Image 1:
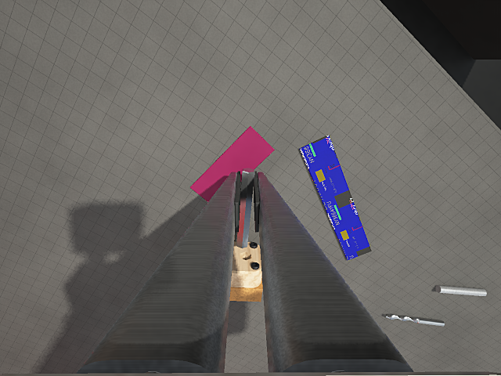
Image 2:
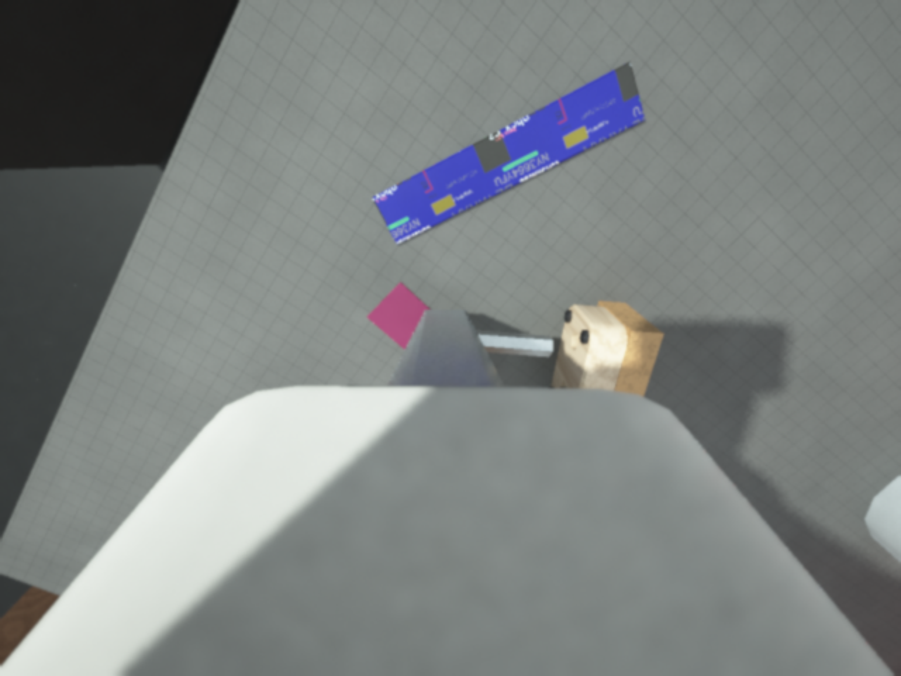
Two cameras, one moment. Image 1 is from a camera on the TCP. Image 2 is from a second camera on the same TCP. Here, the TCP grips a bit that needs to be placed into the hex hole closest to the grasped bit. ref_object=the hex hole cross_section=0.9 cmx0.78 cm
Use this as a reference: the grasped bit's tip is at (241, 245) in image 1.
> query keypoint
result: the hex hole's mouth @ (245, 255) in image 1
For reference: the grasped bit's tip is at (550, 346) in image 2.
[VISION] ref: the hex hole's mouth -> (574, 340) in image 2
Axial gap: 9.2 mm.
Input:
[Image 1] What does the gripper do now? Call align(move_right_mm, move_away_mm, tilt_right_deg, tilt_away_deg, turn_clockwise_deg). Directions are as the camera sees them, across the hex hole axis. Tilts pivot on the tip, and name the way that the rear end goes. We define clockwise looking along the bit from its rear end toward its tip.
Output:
align(3.3, 0.7, 0, 0, -1)
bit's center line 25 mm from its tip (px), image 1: (244, 213)
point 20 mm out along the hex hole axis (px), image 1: (248, 231)
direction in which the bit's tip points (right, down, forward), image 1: [-0.09, 0.90, 0.43]
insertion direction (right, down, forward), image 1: [-0.09, 0.90, 0.43]
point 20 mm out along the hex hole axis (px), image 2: (525, 336)
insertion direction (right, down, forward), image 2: [1.00, 0.08, 0.05]
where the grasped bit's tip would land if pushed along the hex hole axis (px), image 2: (573, 348)
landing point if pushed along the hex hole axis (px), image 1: (240, 256)
